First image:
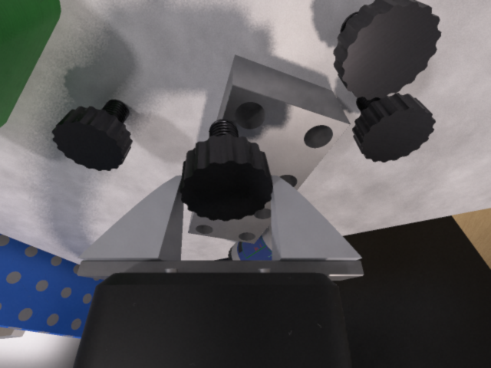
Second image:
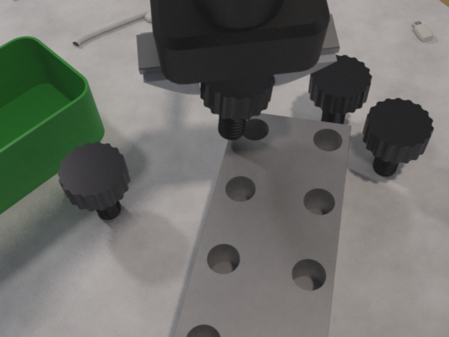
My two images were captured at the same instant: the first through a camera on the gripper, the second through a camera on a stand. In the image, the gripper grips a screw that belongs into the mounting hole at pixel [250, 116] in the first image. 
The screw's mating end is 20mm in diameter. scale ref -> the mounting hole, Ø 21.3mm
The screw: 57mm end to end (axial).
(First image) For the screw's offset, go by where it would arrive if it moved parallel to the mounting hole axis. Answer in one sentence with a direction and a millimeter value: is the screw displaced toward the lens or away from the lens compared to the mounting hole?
It is displaced 7.2 mm away from the lens.
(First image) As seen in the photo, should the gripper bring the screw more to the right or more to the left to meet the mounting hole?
It should bring it more to the right.
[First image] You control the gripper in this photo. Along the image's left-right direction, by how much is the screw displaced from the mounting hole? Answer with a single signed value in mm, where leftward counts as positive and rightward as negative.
+17.9 mm
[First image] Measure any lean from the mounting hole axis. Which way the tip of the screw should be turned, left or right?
It should be turned to the right.
